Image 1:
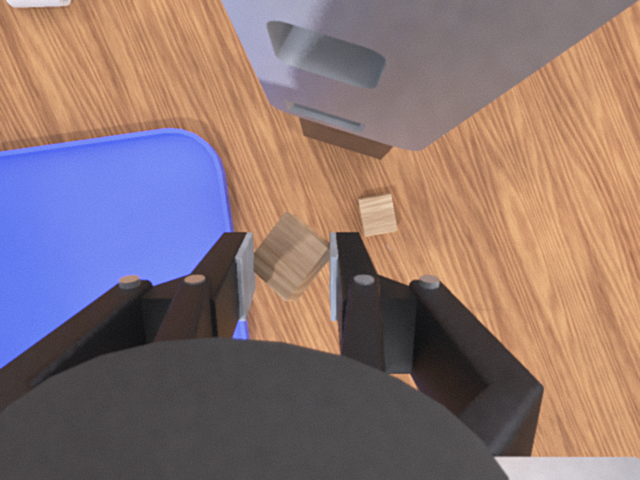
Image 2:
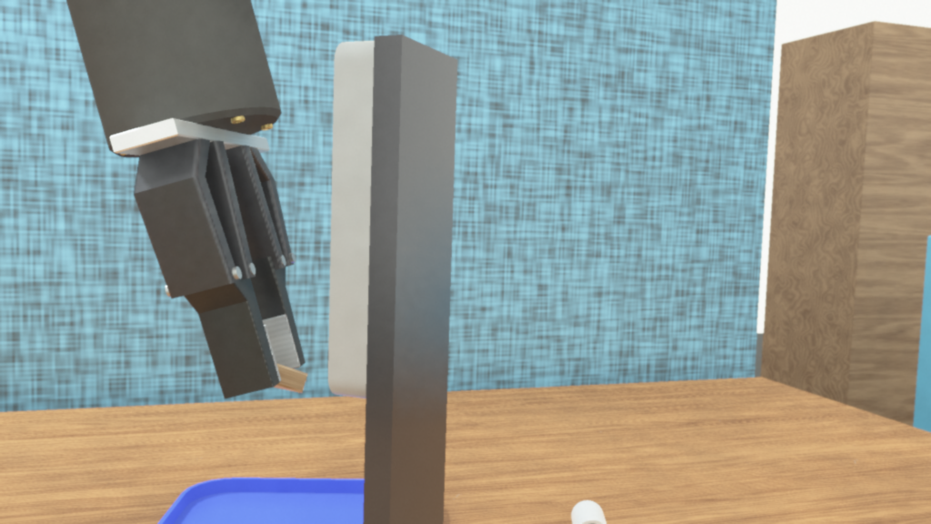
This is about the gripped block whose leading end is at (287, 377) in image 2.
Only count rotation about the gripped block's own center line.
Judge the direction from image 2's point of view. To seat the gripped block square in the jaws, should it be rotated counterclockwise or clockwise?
counterclockwise

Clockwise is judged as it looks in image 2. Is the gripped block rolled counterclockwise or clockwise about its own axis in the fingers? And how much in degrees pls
clockwise, 25.8 degrees

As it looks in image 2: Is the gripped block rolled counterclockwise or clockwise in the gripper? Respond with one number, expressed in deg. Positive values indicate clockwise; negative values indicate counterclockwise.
25.8

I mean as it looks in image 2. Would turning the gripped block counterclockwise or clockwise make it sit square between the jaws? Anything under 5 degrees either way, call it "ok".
counterclockwise
